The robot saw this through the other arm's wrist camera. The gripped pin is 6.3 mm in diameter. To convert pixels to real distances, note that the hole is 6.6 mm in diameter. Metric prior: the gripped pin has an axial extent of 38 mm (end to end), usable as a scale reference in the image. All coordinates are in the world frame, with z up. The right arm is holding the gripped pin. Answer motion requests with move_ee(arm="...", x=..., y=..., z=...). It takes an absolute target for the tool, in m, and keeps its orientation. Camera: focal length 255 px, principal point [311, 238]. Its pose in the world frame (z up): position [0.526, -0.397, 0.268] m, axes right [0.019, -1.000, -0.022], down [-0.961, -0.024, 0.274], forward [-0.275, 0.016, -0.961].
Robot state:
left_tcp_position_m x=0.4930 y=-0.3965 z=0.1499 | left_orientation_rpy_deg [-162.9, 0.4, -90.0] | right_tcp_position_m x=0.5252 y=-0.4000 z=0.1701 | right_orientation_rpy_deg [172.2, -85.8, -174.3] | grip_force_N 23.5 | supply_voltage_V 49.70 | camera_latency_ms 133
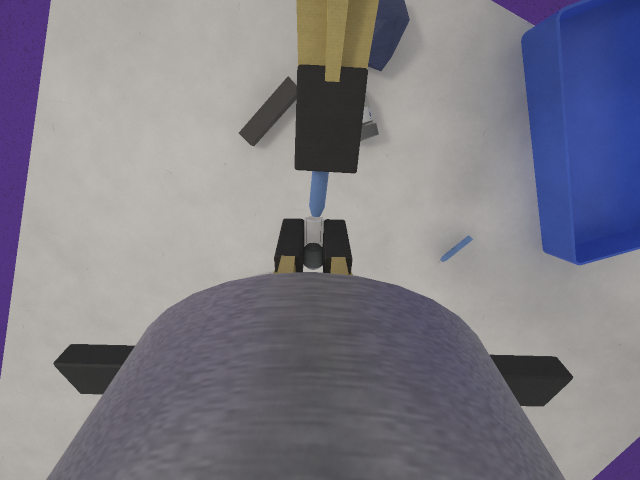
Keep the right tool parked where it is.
move_ee(arm="right", x=0.5252, y=-0.4000, z=0.1701)
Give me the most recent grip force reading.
23.5 N
